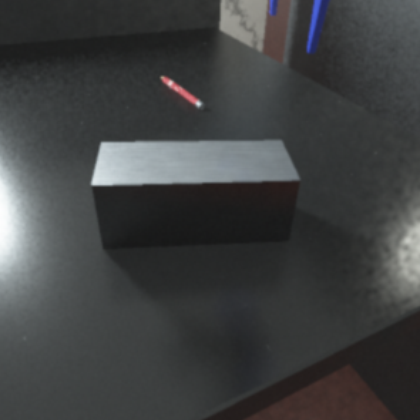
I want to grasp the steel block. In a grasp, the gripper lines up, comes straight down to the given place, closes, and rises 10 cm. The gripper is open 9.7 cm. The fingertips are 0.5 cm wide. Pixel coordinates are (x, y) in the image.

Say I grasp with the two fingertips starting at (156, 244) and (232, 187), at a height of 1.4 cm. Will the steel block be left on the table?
Yes
